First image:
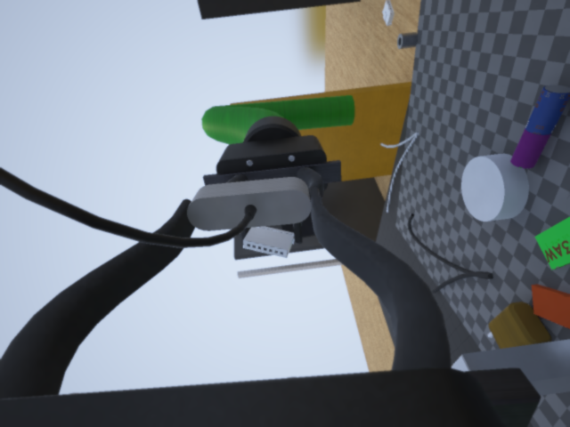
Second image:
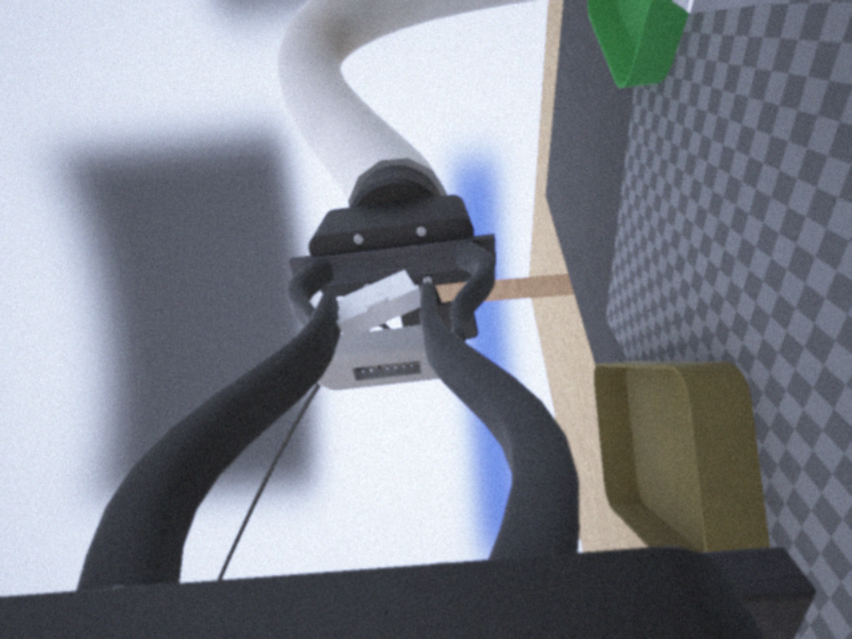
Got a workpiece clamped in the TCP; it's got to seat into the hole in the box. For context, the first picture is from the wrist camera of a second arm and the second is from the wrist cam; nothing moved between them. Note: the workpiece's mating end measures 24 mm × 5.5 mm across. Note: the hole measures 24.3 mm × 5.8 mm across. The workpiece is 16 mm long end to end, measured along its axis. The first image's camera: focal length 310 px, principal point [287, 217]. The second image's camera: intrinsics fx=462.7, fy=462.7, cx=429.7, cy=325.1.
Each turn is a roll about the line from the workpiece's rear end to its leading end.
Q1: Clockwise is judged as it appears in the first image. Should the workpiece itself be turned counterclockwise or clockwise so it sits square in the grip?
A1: Counterclockwise
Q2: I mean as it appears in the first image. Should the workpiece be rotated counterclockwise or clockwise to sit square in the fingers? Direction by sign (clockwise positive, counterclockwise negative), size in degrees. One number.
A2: -13.1
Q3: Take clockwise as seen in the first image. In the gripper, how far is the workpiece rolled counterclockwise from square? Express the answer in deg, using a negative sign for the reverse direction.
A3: -13.1
